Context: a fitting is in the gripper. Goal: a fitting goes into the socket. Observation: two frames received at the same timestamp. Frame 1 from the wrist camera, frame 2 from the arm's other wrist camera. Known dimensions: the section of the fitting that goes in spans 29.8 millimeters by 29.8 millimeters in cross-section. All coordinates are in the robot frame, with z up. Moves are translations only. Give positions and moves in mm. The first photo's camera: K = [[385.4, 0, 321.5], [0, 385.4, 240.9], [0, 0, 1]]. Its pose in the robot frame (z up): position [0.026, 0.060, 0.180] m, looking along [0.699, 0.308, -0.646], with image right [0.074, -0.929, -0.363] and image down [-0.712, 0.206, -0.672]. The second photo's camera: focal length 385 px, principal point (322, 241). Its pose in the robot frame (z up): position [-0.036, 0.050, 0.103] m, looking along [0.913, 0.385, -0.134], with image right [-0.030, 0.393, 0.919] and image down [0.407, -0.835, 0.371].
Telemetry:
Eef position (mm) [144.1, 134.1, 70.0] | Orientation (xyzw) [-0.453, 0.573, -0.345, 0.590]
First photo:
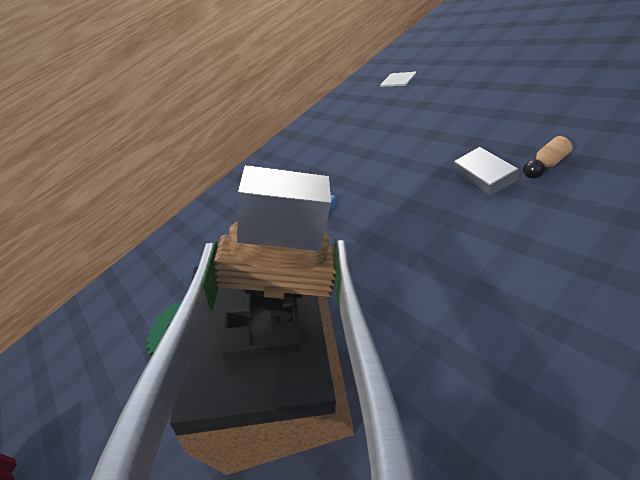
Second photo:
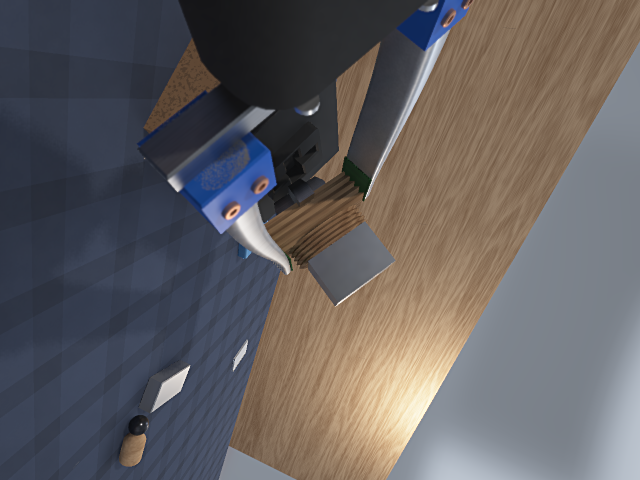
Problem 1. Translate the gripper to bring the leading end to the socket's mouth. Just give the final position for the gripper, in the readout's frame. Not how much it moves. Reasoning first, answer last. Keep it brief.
Now at [144.1, 134.1, 70.0]
Move by [-12.2, 5.8, -1.7]
x: 144.1 - 12.2 = 131.9
y: 134.1 + 5.8 = 139.9
z: 70.0 - 1.7 = 68.3
=> [131.9, 139.9, 68.3]
